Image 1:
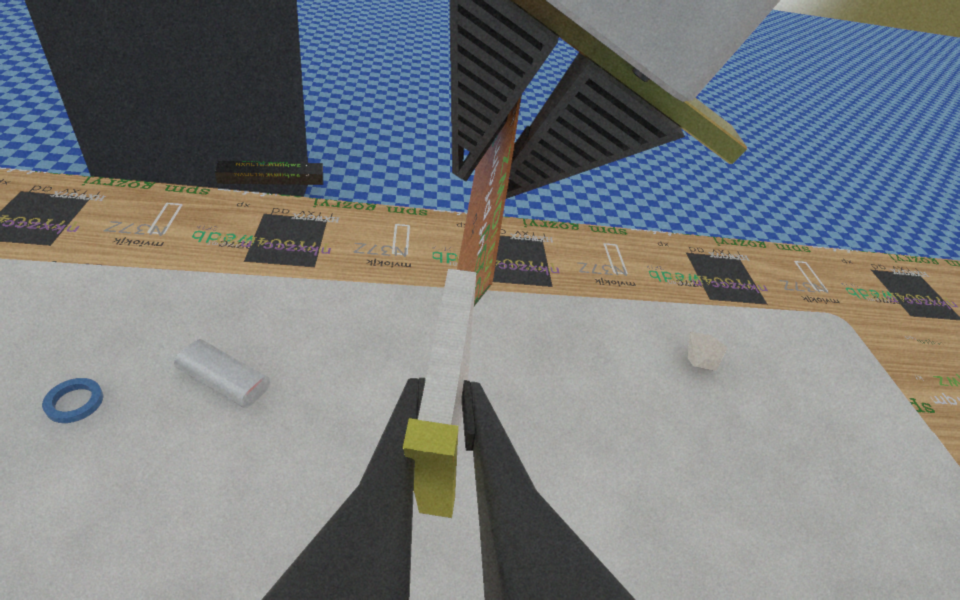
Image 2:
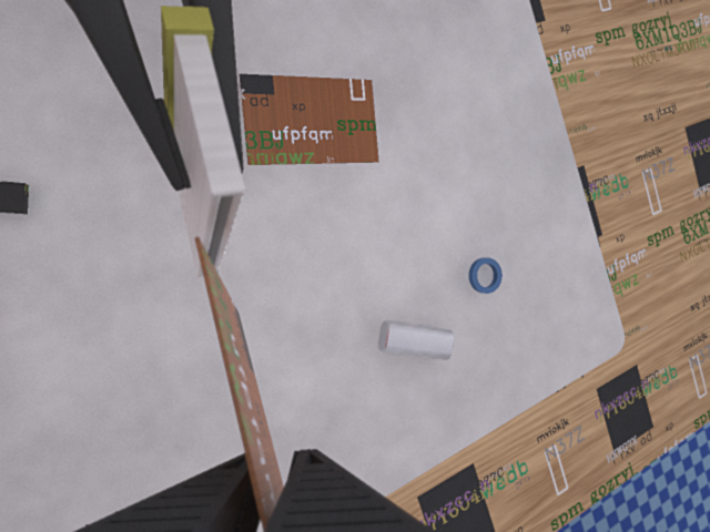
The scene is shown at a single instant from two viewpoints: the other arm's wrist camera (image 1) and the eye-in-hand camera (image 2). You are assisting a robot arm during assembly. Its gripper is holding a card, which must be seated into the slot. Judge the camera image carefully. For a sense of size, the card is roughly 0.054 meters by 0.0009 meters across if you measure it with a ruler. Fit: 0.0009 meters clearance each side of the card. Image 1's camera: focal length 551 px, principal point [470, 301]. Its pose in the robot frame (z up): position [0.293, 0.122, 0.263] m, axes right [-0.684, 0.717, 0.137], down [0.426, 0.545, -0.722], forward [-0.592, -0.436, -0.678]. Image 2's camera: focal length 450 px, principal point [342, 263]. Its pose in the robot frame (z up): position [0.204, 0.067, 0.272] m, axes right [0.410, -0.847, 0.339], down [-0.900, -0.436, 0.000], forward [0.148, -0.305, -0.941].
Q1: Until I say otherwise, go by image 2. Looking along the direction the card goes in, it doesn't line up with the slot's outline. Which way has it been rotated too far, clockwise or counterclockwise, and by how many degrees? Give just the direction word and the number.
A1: counterclockwise 14

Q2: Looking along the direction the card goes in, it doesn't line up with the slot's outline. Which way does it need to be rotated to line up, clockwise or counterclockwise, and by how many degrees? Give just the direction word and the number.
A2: clockwise 14

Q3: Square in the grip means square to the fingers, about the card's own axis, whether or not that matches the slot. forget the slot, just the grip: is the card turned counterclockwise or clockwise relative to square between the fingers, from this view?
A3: clockwise

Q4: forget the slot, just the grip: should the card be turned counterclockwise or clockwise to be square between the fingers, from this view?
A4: counterclockwise

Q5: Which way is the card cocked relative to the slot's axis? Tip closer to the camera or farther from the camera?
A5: farther

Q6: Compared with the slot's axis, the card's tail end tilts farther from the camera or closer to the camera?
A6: closer

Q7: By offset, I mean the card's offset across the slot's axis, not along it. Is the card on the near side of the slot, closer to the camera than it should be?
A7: No

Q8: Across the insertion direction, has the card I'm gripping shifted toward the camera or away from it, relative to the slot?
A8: It has shifted away from the camera.

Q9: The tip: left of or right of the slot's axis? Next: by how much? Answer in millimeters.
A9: 0.9 mm left
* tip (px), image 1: [463, 318]
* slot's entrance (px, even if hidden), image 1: [460, 332]
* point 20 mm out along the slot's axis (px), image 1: [470, 271]
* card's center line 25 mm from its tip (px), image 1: [477, 240]
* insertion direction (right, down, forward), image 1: [-0.14, 0.84, -0.52]
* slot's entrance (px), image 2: [216, 244]
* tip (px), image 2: [221, 282]
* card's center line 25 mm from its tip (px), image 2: [244, 377]
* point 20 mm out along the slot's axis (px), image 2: [234, 322]
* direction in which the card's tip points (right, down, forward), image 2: [-0.32, -0.88, 0.35]
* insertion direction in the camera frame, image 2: [-0.28, -0.94, 0.20]
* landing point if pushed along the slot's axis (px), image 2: [214, 252]
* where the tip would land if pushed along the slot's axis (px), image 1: [459, 344]
